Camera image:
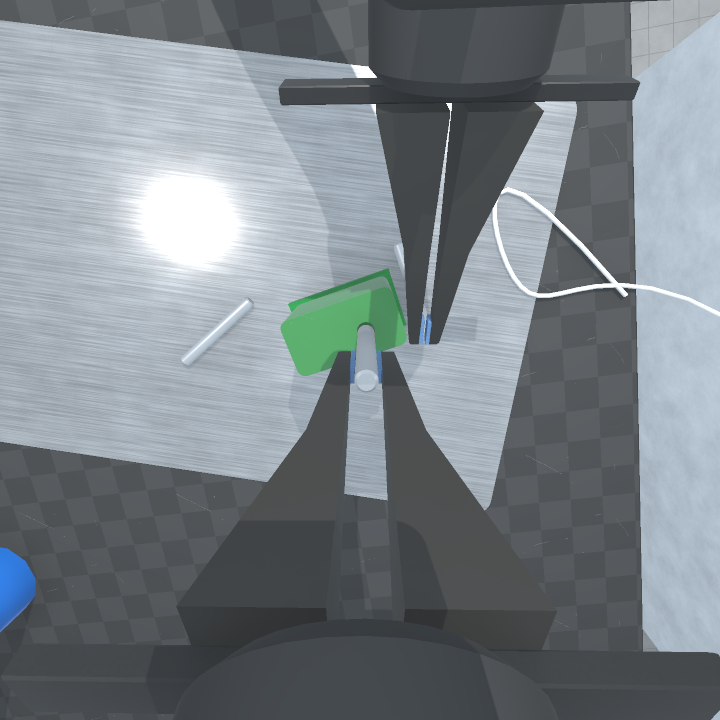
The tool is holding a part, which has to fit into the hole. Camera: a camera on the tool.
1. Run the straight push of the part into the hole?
Yes. It's lined up and straight, so guide it straight in.
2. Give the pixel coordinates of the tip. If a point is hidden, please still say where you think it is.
(365, 332)
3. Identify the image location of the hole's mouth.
(365, 331)
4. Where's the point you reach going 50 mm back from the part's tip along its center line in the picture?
(366, 360)
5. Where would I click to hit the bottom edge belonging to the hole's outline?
(365, 339)
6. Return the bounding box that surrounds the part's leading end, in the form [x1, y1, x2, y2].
[359, 326, 372, 338]
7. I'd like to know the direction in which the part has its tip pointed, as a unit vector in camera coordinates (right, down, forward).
[0.01, -0.30, 0.95]
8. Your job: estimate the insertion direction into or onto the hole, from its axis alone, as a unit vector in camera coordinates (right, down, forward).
[0.01, -0.30, 0.95]
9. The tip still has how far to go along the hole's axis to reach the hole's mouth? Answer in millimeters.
Can't tell exactly when looking along the axis: roughly 0 to 21 mm. A look from the side would help.
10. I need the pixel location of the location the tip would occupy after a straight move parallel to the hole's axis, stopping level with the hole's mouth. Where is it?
(365, 331)
